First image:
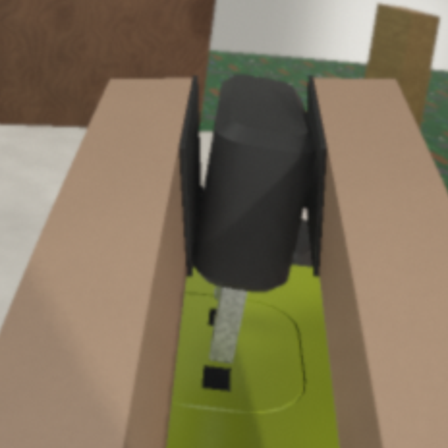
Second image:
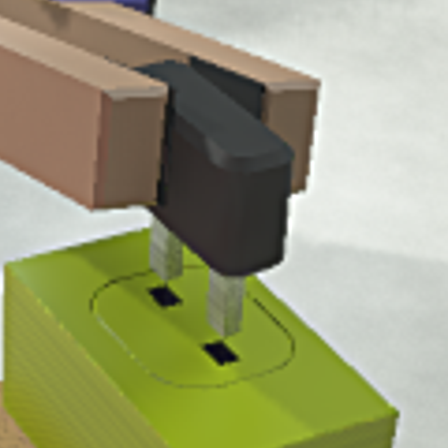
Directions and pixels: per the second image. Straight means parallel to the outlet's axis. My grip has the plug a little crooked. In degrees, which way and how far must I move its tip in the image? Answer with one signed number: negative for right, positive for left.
2°
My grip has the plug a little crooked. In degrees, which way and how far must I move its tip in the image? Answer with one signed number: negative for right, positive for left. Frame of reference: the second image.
2°
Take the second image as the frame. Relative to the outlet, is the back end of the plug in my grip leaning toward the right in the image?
No
